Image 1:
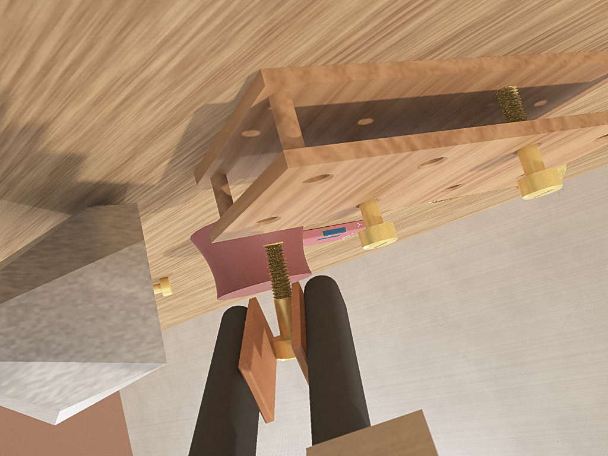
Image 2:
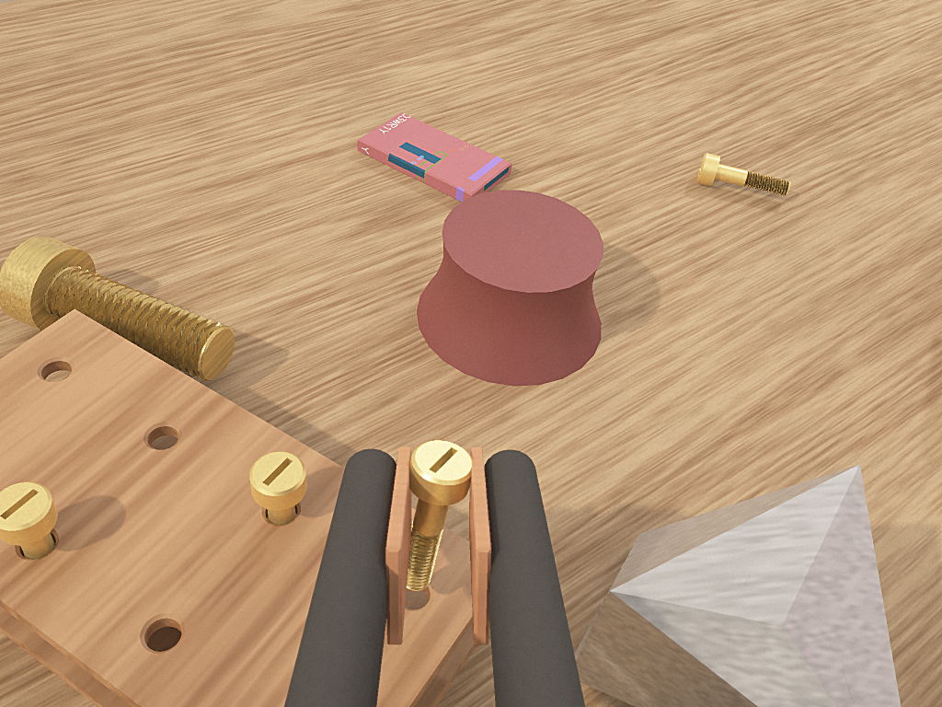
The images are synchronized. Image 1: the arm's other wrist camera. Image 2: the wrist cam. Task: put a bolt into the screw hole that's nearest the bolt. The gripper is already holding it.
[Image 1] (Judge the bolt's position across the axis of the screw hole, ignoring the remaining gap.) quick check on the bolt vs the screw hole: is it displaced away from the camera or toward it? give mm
toward the camera, 1.0 mm
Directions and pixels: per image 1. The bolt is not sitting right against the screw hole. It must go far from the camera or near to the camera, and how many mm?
Far from the camera, by 1.0 mm.
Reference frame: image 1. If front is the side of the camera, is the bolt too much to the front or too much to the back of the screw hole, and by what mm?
Too much to the front, 1.0 mm.
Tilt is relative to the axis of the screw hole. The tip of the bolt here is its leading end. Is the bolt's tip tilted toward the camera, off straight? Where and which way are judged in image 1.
Yes.
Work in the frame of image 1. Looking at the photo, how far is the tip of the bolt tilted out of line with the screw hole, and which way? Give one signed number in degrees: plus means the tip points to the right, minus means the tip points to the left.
4°
